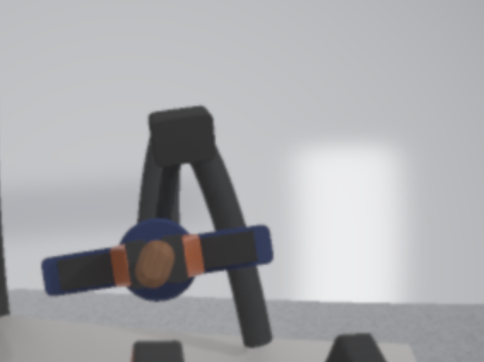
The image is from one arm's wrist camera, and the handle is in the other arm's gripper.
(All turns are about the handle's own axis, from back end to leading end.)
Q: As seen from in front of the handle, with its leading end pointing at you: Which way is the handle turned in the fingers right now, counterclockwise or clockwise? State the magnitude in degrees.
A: Clockwise, 27.5°
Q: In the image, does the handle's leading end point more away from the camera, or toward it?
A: Toward
